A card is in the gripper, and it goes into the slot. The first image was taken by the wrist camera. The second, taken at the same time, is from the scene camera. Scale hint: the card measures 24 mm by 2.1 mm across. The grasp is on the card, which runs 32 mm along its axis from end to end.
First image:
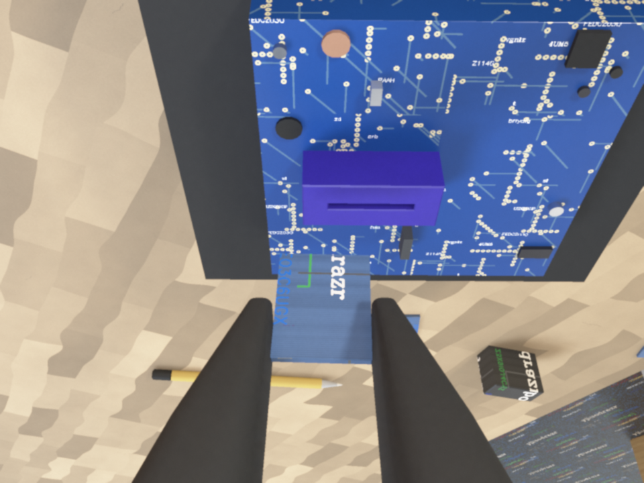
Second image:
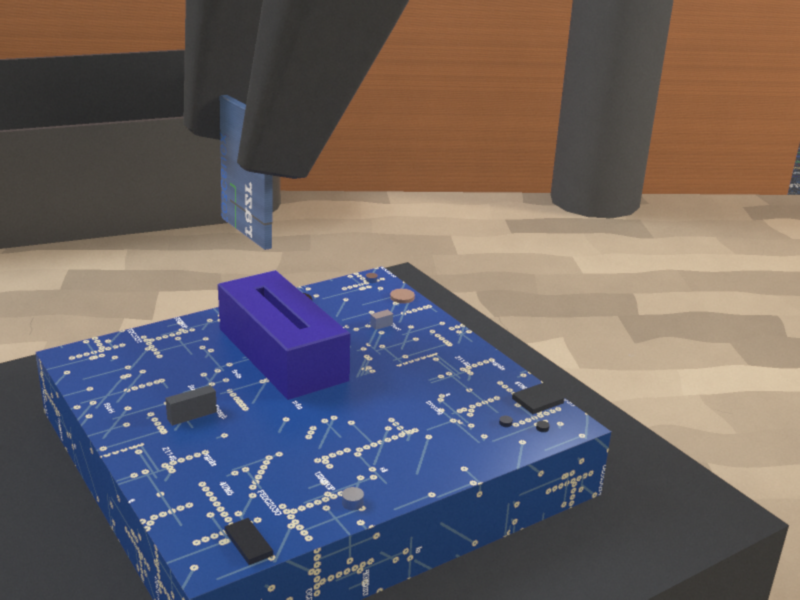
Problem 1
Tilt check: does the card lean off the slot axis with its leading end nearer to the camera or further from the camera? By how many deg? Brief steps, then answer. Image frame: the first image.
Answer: Leading end at [324, 256]
30 mm back along its center line: [321, 353]
If it were straight, that would be at [325, 356]
The difference has a component of 2.7 px nearer to the camera
At about 1.97 px/mm, that's 2.7 / 1.97 = 1.4 mm
Its rear end leans asin(1.4 / 30) = 3° that way, so its leading end points further from the camera
=> 3° further

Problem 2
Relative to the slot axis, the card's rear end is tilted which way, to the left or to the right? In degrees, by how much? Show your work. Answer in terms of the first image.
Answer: Leading end at [324, 256]
30 mm back along its center line: [321, 353]
If it were straight, that would be at [325, 356]
The difference has a component of 3.4 px to the left
At about 4.18 px/mm, that's 3.4 / 4.18 = 0.8 mm
Its rear end leans asin(0.8 / 30) = 2° that way, so its leading end points to the right
=> 2° left

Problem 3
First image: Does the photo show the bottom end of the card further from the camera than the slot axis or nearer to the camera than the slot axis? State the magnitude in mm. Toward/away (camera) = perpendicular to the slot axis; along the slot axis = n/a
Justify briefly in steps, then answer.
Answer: The first image: leading end at [324, 256], slot at [371, 207]
The second image: leading end at [246, 233], slot at [281, 306]
Let g be the gap along the axis, d the offset away from the first image's camera, and s the offset to the right in the first image
s ≈ -13.3 mm
In the first image it looks 12.3 mm out along the axis: 0.75 g + 0.66 d + 0.03 s = 12.3
In the second image it looks 18.4 mm out along the axis: 0.88 g - 0.24 d - 0.41 s = 18.4
Solving: g = 15.2 mm, d = 1.9 mm
=> 1.9 mm further
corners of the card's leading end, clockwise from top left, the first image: [280, 252], [369, 254], [369, 259], [280, 257]
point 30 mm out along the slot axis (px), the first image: [377, 297]
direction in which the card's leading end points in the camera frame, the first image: [0.03, -0.76, 0.65]
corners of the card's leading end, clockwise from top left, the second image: [221, 218], [229, 217], [272, 249], [264, 250]
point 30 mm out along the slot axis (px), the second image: [279, 193]
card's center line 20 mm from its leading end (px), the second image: [245, 155]
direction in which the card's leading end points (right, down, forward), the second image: [-0.06, 0.91, 0.42]
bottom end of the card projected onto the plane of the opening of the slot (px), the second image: [248, 287]
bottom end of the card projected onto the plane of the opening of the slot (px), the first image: [324, 213]

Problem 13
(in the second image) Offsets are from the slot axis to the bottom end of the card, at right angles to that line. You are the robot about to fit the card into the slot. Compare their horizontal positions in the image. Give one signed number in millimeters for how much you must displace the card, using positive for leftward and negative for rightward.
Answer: -8.1 mm
